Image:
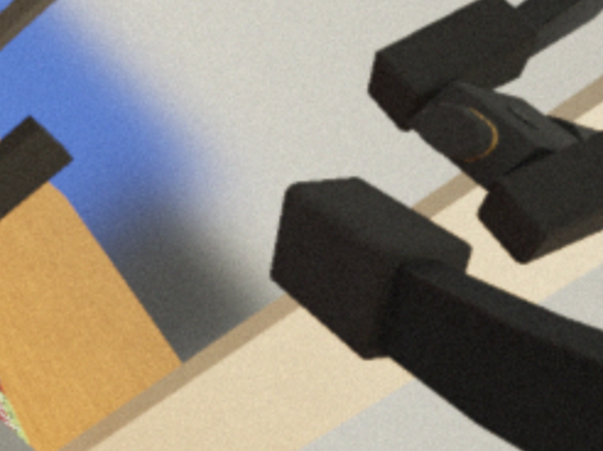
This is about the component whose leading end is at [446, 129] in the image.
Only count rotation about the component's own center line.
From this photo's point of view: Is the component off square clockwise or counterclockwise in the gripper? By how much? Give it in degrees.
8° counterclockwise

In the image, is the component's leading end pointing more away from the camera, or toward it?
toward
